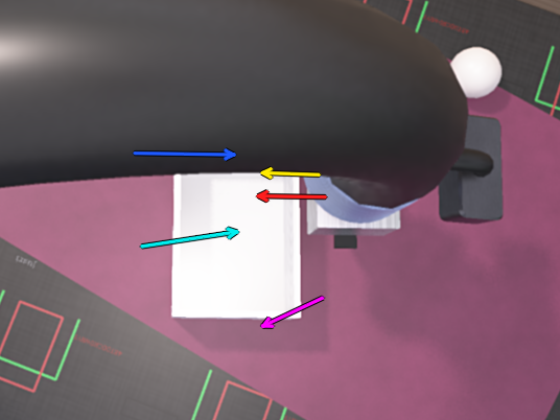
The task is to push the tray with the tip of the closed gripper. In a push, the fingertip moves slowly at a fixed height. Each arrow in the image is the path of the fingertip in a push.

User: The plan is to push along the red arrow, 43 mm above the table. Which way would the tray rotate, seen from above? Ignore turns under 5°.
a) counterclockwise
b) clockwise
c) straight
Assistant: a
